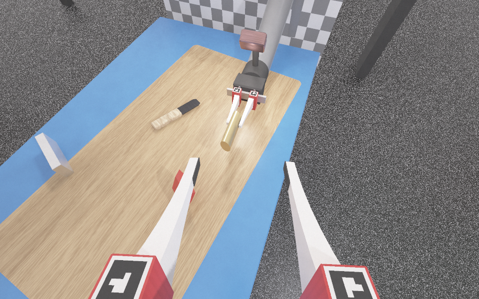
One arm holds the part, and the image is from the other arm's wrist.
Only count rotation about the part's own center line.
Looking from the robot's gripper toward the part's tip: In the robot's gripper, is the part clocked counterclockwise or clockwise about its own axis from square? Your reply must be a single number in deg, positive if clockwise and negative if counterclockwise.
14
